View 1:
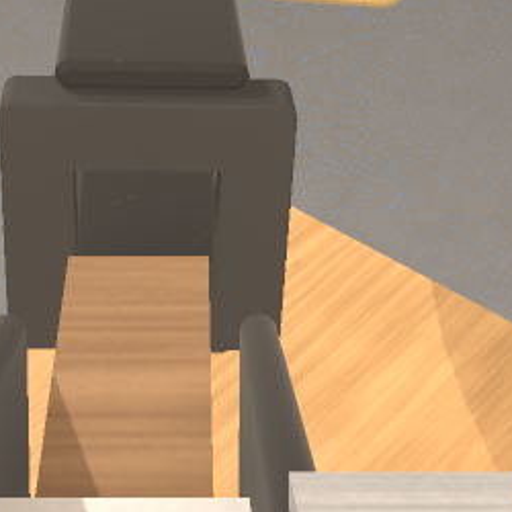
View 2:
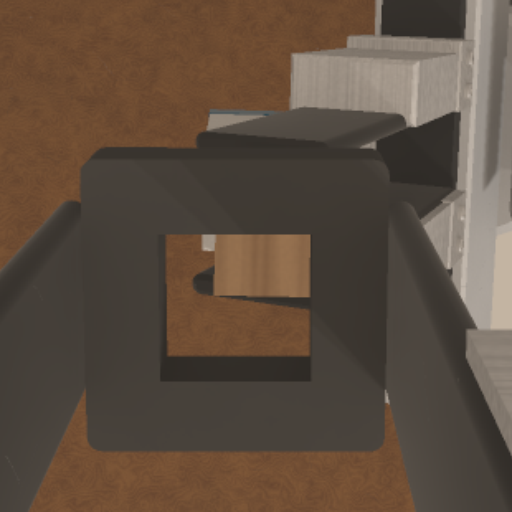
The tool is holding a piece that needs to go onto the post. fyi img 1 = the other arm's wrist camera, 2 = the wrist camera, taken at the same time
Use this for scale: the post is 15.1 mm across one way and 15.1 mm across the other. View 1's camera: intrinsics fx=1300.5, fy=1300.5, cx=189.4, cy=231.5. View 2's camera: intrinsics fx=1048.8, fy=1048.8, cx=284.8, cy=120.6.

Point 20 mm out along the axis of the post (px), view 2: (270, 283)
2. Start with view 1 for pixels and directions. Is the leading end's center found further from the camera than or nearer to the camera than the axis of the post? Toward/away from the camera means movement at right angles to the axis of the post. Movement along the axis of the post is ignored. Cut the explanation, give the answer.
Further
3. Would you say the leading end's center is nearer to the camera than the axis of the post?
No
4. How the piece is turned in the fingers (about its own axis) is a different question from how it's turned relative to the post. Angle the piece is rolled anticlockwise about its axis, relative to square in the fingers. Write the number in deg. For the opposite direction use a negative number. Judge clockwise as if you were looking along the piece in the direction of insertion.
0
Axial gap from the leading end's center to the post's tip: 22.3 mm
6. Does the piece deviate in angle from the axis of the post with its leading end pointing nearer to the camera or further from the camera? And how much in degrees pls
Nearer, 3°
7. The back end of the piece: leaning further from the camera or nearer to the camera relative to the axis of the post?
Further
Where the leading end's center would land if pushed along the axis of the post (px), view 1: (141, 342)
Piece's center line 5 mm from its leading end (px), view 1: (146, 215)
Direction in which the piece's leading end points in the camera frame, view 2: [0.00, -0.15, 0.99]
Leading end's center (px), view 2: (238, 287)
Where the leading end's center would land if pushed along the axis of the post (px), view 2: (237, 246)
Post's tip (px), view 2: (265, 246)
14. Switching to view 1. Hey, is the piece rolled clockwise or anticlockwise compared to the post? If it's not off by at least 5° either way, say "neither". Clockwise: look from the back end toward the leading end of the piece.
neither
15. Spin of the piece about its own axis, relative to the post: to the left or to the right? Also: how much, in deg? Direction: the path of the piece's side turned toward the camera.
Right, 2°
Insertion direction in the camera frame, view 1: [0.00, 0.54, -0.84]
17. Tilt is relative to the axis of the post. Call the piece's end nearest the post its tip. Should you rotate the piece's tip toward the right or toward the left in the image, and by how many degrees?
Toward the left, 2°
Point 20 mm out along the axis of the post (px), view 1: (145, 216)
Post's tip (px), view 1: (139, 312)
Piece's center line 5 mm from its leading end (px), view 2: (236, 300)
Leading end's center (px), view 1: (146, 234)
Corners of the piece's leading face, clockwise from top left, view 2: (92, 146), (383, 147), (378, 422), (98, 422)
